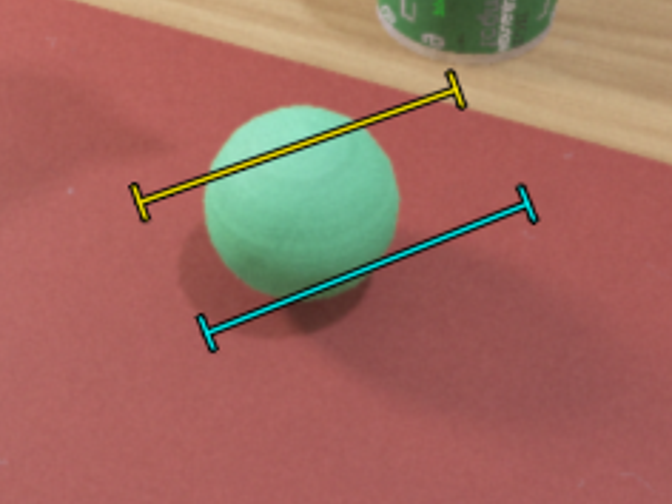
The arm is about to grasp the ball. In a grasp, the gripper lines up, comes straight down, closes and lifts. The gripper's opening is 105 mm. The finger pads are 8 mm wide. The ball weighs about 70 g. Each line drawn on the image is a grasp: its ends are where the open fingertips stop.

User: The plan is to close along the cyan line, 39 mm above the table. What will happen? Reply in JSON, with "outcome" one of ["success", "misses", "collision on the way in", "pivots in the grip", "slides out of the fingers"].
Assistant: {"outcome": "misses"}
